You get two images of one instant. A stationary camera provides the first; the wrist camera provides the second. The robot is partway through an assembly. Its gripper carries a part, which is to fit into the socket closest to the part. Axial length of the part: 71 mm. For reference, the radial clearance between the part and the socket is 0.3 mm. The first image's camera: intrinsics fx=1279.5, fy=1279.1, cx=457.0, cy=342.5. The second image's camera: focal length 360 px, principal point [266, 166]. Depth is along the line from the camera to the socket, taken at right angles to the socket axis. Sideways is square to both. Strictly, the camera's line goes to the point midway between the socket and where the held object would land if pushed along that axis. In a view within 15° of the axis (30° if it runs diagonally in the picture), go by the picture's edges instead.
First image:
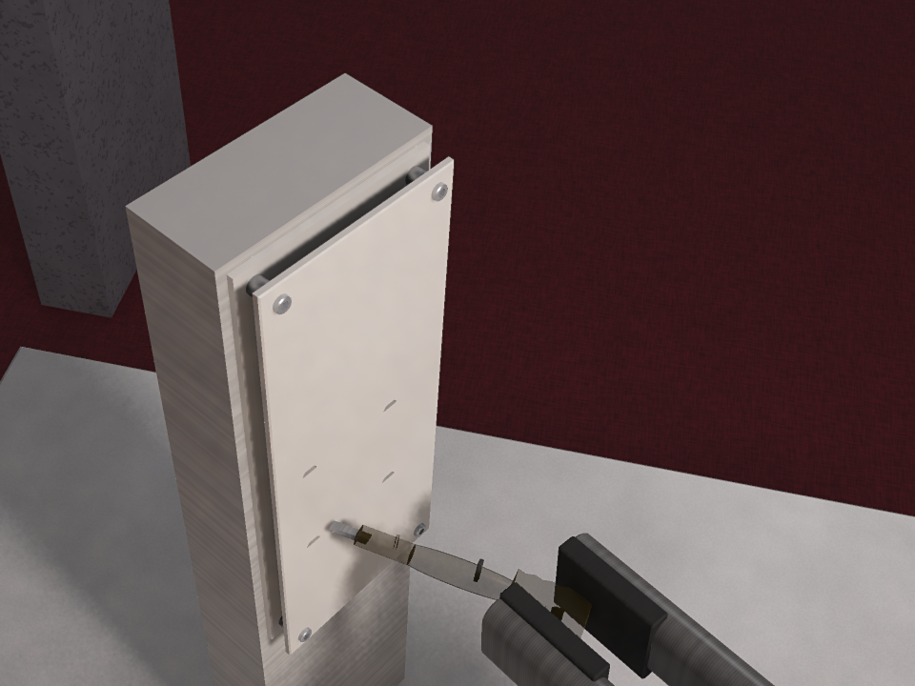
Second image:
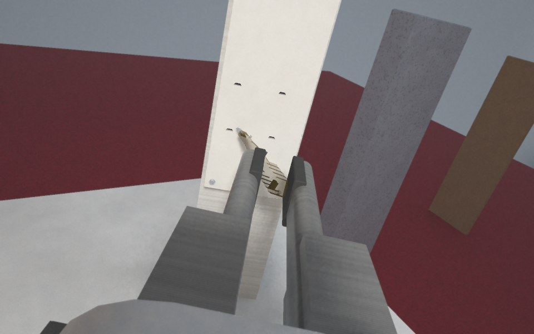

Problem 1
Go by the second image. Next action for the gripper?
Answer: Tilt the part's back end 20 deg to the left and 3 deg toward the viewer, pivoting on its tip. Twist it 20 deg anticlockwise, as seen from its back end. Move the part 6.0 mm to the left and 2.0 mm away from the viewer. Then push it straight in.
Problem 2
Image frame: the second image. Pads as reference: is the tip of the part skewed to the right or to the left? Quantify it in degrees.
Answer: Left, 26 deg
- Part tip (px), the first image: [332, 524]
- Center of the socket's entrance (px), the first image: [313, 541]
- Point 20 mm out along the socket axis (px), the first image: [368, 586]
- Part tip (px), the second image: [238, 128]
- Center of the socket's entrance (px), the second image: [229, 129]
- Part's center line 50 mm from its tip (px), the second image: [266, 168]
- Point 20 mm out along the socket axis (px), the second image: [227, 142]
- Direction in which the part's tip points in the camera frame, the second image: [-0.37, -0.52, 0.77]
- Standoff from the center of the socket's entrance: 1.1 mm
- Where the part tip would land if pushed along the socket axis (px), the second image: [238, 128]
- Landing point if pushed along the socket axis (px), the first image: [328, 522]
